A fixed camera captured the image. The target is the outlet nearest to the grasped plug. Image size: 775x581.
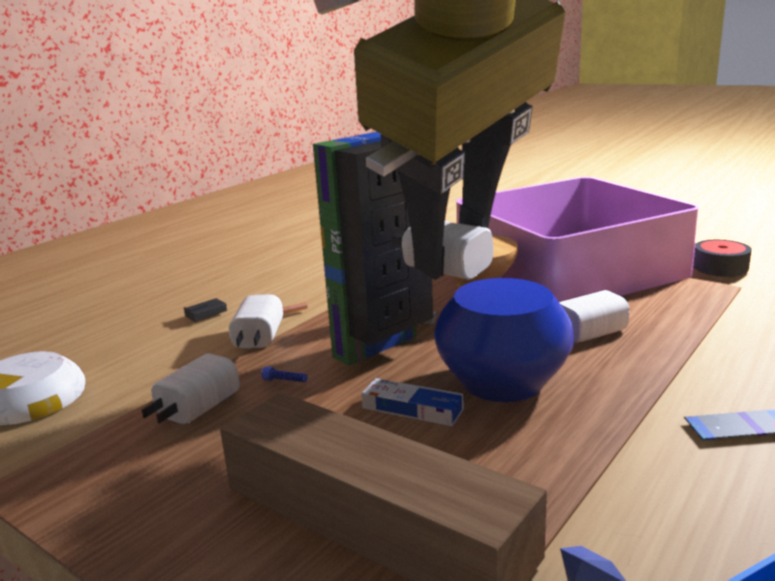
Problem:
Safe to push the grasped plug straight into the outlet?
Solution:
No. Swing the grasped plug's back end 4° toward the bottom of the picture and 7° nearer to the camera, pivoting on its tip. Turn it 7° clockwise, as seen from its back end. Shift the grasped plug 7 mm toward the top of the picture and 1 mm nearer to the camera. Then slide it straight in.
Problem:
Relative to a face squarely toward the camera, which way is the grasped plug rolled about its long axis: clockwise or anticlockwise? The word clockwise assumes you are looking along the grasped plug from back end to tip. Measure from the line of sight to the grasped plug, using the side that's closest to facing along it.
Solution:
anticlockwise
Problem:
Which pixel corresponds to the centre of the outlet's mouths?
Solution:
(389, 224)
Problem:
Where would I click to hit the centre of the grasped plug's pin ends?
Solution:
(398, 237)
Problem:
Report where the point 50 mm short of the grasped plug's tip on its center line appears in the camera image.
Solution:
(463, 250)
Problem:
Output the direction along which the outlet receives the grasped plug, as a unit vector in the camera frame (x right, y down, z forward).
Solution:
[-0.66, -0.25, 0.71]
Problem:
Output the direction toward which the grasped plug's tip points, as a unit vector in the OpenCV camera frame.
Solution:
[-0.76, -0.20, 0.62]
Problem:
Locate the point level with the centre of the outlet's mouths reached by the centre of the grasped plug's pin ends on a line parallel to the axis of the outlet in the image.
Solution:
(387, 234)
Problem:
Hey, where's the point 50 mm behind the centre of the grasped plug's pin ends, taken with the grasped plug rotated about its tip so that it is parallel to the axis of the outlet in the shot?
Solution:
(455, 254)
